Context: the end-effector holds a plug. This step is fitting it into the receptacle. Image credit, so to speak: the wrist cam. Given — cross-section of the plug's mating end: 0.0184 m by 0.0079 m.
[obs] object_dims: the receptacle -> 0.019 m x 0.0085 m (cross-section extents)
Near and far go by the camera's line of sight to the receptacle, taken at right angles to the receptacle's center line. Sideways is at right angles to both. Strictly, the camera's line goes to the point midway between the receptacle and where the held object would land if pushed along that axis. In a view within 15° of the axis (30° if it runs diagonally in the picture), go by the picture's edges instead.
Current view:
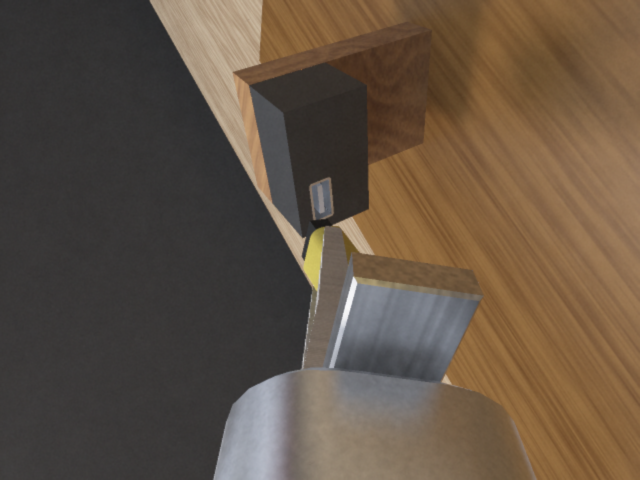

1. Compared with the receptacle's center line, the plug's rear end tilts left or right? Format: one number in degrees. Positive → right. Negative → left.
-5.3
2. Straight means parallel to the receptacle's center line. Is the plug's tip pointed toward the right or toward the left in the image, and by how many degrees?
Toward the right, 5.3°
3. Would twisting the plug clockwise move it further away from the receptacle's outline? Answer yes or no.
Yes
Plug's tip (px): [313, 237]
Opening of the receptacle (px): [322, 200]
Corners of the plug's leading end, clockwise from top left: [309, 220], [327, 218], [318, 253], [301, 256]
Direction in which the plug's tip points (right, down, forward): [-0.43, -0.61, 0.66]
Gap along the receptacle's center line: 18 mm
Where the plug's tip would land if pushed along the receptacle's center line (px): [293, 214]
